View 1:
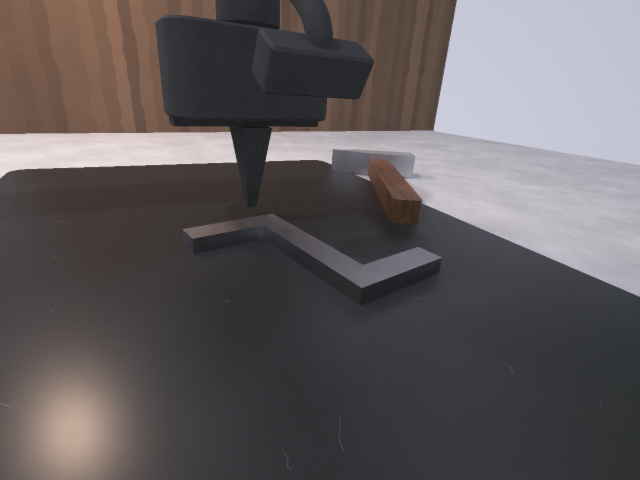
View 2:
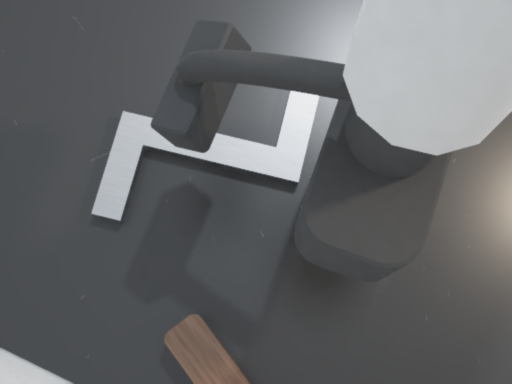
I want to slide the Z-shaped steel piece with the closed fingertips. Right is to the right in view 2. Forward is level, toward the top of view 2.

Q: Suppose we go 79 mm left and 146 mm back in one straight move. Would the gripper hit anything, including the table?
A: Yes.
